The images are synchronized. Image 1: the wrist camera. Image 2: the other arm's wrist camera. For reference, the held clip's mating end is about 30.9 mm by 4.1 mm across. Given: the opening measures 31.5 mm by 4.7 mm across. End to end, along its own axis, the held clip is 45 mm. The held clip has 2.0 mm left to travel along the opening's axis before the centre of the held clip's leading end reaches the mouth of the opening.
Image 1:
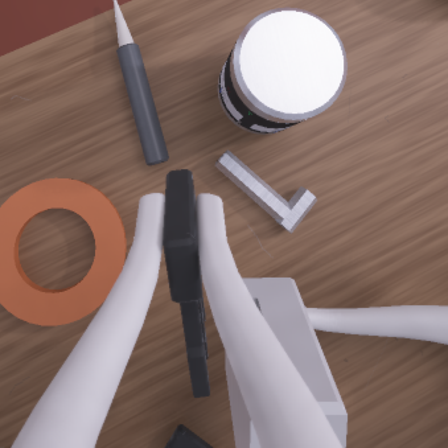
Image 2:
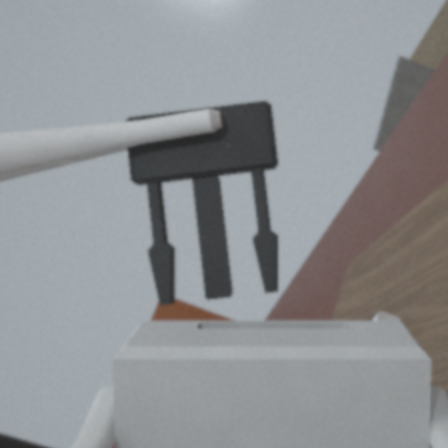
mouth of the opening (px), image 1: [257, 329]
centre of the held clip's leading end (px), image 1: [200, 352]
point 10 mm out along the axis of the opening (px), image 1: [258, 296]
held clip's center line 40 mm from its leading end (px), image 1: [181, 217]
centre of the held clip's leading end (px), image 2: [219, 298]
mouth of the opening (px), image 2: [272, 325]
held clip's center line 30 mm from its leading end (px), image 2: [205, 171]
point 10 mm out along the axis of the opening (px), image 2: [272, 278]
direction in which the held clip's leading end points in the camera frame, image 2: [0.12, 0.99, -0.05]
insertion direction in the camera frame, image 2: [0.00, 1.00, 0.09]
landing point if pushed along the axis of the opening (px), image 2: [219, 306]
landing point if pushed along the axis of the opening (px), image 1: [199, 359]
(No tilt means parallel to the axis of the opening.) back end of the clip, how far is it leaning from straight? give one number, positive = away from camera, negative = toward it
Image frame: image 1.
-8°
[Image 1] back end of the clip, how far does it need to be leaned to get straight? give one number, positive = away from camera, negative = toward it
+8°
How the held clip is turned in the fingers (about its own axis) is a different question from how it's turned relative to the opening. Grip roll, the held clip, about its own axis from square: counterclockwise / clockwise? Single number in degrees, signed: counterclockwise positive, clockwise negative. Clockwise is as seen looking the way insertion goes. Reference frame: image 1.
0
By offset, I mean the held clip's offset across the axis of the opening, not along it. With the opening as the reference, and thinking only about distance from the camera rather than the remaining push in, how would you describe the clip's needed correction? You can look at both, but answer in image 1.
Further from the camera
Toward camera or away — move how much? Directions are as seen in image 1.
14 mm away from the camera.
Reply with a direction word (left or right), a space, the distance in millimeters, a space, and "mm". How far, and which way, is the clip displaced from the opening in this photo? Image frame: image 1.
left 16 mm
